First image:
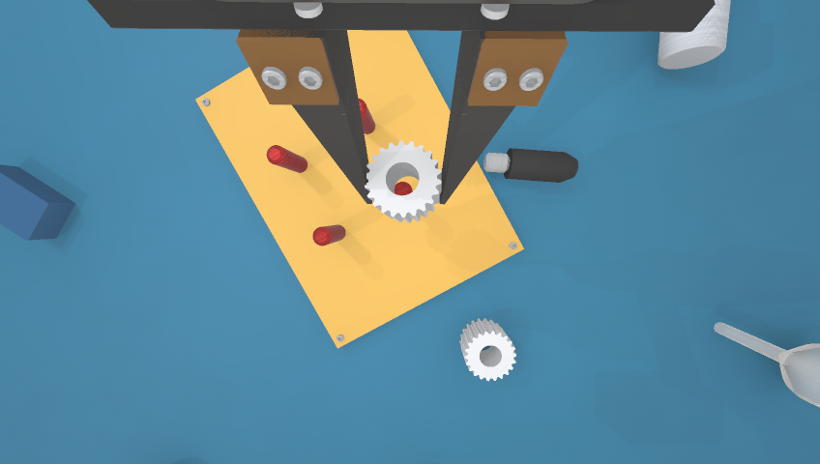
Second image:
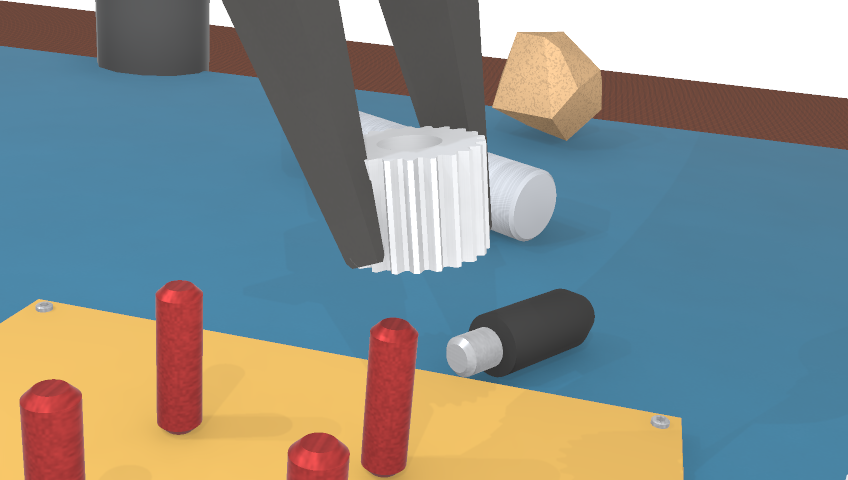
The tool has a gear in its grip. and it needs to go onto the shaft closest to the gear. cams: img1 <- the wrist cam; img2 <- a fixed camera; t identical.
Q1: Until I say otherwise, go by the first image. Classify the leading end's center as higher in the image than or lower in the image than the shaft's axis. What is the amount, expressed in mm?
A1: 0.9 mm lower

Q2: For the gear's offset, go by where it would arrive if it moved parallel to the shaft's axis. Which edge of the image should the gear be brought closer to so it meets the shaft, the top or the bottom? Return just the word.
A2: top

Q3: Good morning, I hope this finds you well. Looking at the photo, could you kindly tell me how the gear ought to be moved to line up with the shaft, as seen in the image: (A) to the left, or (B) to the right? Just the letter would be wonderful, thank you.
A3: A

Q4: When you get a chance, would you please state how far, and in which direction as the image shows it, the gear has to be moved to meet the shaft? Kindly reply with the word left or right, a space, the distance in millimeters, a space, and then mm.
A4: left 3.6 mm

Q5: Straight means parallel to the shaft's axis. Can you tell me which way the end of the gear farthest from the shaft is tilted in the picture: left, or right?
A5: Left

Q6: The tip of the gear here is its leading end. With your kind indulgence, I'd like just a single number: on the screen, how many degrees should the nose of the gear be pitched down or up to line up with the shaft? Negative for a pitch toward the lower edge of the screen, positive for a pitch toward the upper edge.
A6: +7°

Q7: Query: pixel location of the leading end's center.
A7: (408, 190)

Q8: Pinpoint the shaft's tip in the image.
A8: (402, 191)

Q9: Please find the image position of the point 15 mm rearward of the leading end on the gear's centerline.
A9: (404, 183)

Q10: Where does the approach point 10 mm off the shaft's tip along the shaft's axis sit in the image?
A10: (401, 189)

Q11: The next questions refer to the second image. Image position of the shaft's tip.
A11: (395, 323)

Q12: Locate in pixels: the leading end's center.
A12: (415, 248)

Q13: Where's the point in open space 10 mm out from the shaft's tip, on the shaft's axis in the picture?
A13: (398, 280)

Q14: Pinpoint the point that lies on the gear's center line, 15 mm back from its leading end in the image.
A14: (411, 178)

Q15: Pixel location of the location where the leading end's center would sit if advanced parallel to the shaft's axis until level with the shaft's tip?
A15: (409, 320)

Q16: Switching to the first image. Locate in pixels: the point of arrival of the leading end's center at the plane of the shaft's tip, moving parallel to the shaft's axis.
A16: (409, 192)
